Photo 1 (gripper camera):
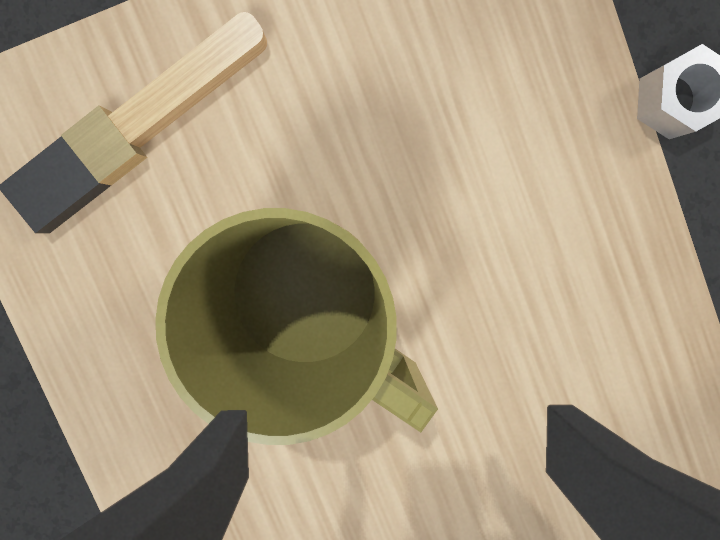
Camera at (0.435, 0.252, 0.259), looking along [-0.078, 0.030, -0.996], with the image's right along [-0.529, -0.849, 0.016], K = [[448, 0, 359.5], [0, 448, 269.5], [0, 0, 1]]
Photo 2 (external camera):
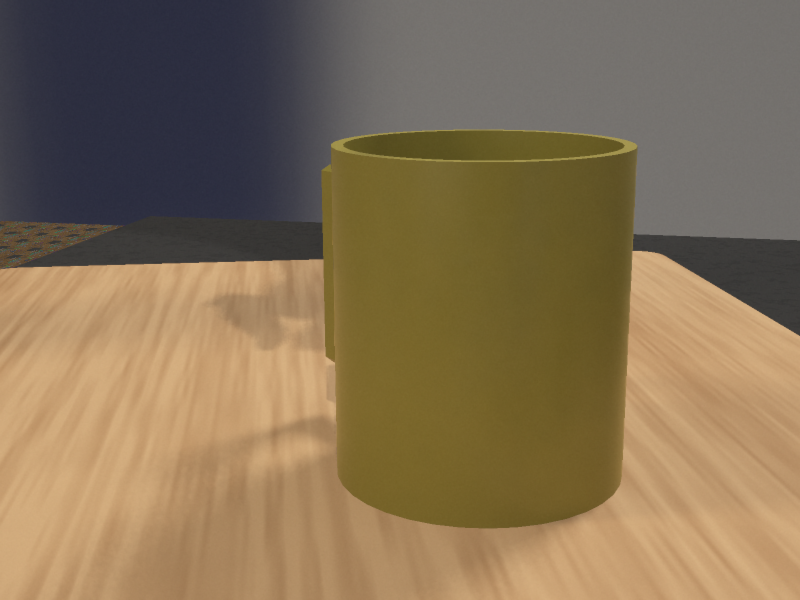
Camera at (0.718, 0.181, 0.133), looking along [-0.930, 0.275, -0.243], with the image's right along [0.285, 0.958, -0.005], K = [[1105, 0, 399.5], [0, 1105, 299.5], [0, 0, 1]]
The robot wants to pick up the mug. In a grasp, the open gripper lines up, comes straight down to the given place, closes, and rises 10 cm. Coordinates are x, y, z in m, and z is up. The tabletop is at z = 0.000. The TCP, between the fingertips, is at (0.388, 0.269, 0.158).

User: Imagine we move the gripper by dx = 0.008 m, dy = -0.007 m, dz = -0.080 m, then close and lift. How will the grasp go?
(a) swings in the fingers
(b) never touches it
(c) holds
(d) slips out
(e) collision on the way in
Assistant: c
